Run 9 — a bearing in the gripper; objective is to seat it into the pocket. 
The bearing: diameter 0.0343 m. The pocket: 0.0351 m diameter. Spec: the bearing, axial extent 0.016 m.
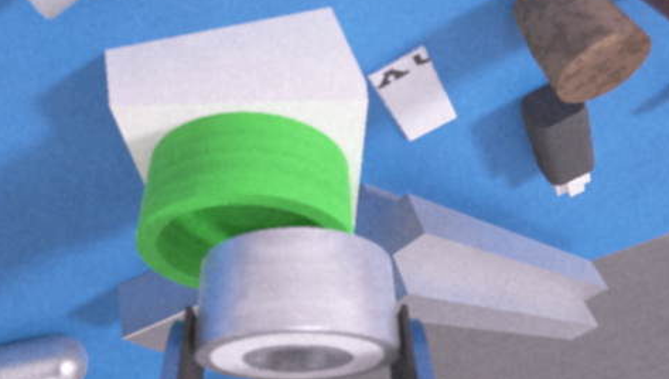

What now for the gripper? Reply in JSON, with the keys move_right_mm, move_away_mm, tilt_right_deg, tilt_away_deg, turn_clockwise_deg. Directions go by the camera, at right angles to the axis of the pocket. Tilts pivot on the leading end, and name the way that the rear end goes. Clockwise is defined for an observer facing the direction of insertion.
{"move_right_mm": -9.5, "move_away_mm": 7.0, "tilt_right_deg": 0, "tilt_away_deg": -3, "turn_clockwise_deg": 0}
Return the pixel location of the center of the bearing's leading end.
[296, 270]
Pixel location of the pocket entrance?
[246, 252]
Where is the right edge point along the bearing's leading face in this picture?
[389, 270]
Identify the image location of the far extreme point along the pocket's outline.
[248, 288]
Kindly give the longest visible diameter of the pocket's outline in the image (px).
177
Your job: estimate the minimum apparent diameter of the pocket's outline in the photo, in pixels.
82
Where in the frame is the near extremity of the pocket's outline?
[244, 205]
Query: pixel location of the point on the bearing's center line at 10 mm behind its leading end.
[297, 324]
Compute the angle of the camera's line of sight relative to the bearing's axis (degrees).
68
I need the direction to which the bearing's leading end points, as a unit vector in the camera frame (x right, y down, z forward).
[-0.01, -0.83, 0.55]
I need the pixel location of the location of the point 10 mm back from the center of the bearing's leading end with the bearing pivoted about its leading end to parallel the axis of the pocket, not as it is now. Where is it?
[296, 323]
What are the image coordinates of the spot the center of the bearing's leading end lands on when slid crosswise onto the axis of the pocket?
[244, 285]
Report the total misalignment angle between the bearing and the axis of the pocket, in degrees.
3
